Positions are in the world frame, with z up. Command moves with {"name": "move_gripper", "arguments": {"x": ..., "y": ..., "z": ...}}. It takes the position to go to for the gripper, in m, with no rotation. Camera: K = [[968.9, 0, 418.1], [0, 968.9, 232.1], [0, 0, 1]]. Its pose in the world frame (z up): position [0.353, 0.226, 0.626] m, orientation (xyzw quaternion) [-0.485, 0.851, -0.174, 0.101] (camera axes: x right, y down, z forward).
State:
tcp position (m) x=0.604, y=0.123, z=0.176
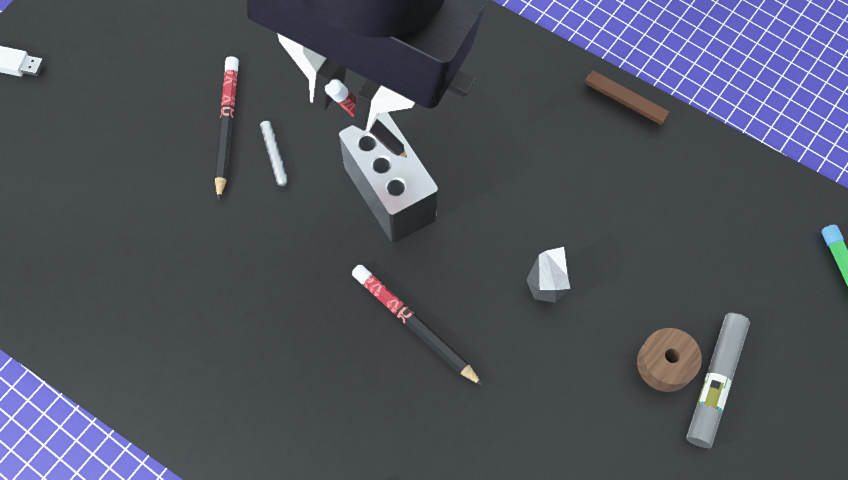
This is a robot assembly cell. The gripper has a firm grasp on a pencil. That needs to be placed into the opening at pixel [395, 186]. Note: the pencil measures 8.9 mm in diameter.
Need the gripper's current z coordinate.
0.176 m
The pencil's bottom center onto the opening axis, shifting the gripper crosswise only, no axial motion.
{"name": "move_gripper", "arguments": {"x": 0.595, "y": 0.136, "z": 0.176}}
